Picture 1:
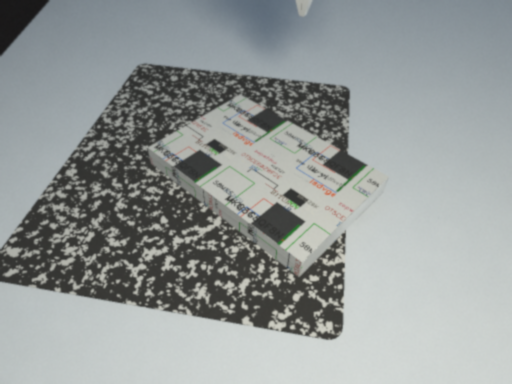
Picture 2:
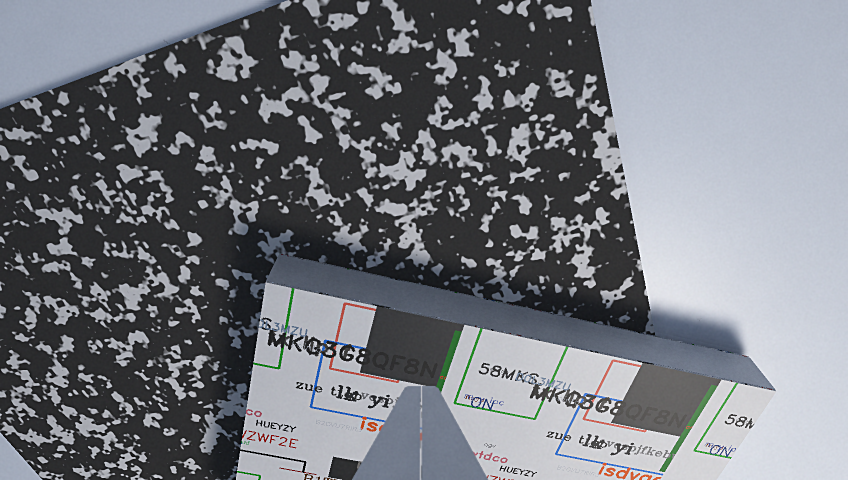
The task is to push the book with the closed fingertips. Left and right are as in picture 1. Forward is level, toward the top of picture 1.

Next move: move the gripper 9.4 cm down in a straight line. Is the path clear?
Yes
